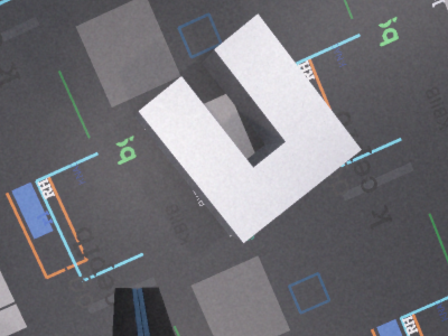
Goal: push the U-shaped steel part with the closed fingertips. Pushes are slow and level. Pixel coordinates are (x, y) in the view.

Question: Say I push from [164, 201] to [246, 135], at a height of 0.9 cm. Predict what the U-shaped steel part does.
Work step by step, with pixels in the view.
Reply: In the view, it goes mostly right.
The center of mass is at [245, 137].
The push's line passes through the center of mass.
Pushing right, through the center of mass, slides it with almost no turn.
Answer: It slides along with almost no turn.
